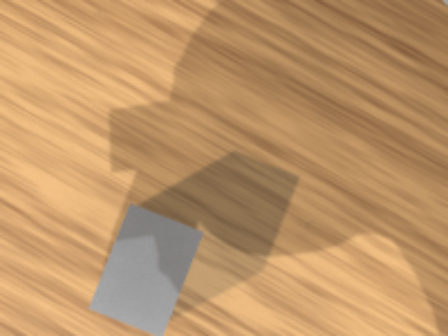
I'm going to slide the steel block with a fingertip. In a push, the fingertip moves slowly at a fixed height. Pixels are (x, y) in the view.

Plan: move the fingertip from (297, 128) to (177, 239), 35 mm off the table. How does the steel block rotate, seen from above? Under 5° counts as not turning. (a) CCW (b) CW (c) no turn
c
